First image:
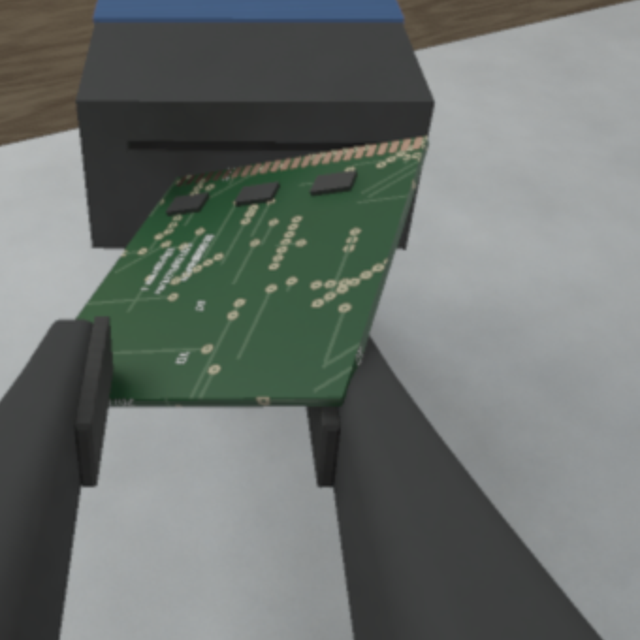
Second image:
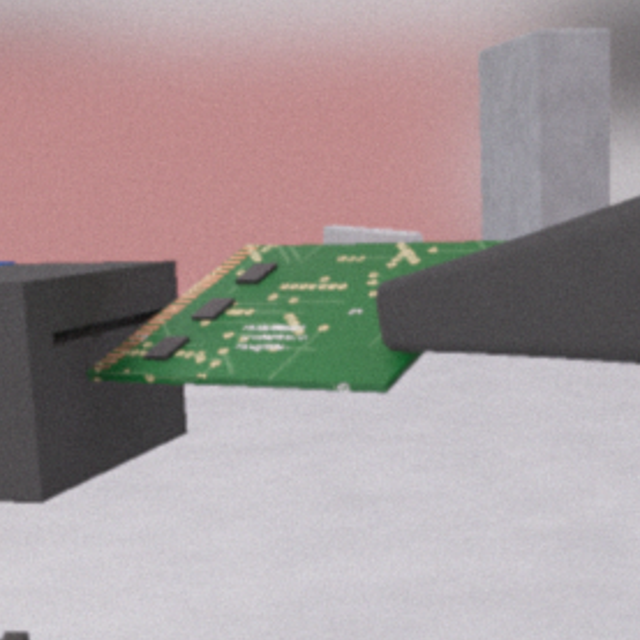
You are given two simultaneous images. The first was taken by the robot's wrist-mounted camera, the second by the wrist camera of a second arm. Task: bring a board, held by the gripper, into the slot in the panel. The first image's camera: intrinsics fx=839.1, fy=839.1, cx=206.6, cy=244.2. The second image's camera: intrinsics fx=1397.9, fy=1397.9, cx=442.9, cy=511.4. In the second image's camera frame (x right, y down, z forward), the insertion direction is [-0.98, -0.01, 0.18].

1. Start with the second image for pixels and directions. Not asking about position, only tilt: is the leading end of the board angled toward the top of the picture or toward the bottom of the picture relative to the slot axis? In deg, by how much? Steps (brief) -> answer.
Leading end at [171, 308]
30 mm back along its center line: [303, 309]
If it were straight, that would be at [329, 306]
The difference has a component of 3.0 px toward the bottom of the picture
At about 5.75 px/mm, that's 3.0 / 5.75 = 0.5 mm
Its back end leans asin(0.5 / 30) = 1° that way, so its leading end points toward the top of the picture
So: 1° up
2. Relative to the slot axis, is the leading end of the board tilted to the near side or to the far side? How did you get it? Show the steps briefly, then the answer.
If it were straight, the board would be seen about 69° from end-on
It's seen about 48° from end-on
Its back end leans 69 - 48 = 21° to the near side, so its leading end points to the far side
So: far side
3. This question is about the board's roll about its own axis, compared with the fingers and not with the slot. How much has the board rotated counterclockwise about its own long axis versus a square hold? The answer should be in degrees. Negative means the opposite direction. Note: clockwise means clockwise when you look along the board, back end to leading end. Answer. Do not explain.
+23
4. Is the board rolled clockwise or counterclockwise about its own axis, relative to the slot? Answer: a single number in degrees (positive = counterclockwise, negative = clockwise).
+23
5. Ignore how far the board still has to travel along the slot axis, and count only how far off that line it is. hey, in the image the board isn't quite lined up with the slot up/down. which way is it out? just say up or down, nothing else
up
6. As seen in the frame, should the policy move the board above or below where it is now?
Below
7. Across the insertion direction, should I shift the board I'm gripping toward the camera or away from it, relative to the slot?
I should shift it toward the camera.
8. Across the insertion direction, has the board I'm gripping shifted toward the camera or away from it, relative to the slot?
It has shifted away from the camera.
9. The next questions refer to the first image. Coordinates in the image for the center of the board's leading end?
[293, 161]
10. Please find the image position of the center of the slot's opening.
[258, 147]
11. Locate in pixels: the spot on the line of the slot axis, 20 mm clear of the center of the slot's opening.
[263, 209]
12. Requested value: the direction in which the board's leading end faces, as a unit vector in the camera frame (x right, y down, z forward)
[0.35, -0.58, 0.73]
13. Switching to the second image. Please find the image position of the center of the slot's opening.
[115, 324]
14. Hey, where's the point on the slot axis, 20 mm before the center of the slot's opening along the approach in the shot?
[221, 323]
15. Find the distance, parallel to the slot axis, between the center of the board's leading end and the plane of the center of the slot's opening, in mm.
8.5 mm
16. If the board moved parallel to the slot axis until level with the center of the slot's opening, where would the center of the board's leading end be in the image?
[127, 309]
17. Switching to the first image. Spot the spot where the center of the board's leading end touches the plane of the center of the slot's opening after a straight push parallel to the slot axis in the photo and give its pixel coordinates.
[290, 136]
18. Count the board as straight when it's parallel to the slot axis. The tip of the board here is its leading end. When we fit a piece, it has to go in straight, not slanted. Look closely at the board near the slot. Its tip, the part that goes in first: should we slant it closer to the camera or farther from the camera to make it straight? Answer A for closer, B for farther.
A
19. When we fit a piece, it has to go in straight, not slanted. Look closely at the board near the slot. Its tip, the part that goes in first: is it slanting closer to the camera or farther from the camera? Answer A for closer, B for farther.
B
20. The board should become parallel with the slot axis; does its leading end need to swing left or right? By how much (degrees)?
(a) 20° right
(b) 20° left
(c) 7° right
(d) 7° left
b
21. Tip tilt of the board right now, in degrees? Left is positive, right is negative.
-20°
